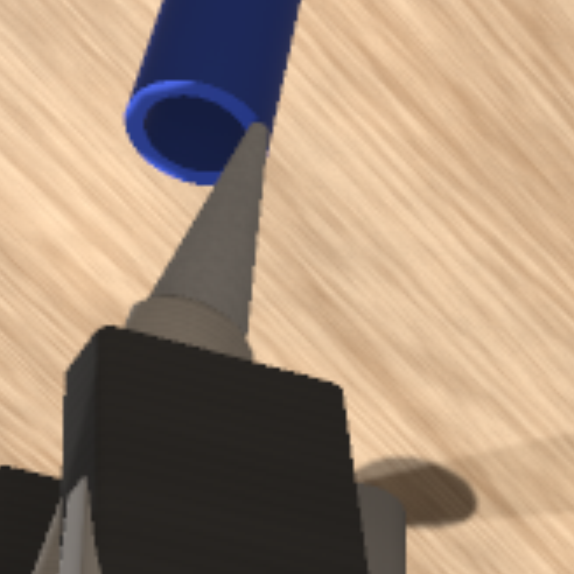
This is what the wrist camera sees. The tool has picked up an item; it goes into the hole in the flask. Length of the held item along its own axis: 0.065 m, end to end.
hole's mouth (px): x=195, y=134
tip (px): x=259, y=129
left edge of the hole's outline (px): x=144, y=119
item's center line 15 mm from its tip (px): x=216, y=259
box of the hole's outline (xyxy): [143, 95, 248, 172]

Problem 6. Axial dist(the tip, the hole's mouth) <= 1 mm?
yes
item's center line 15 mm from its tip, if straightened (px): x=231, y=252
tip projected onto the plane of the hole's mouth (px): x=259, y=127

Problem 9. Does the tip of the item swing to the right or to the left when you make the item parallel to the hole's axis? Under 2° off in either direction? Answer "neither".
left

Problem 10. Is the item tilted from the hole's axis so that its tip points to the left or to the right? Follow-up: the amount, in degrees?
4° right

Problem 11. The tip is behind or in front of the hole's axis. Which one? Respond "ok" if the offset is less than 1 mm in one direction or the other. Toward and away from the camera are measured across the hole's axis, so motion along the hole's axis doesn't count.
in front

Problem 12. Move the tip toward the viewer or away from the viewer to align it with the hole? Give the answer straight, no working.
away

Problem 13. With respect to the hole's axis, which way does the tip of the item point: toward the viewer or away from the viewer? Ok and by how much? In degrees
7° toward

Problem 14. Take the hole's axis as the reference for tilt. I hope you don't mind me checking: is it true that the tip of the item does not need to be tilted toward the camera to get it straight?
Yes
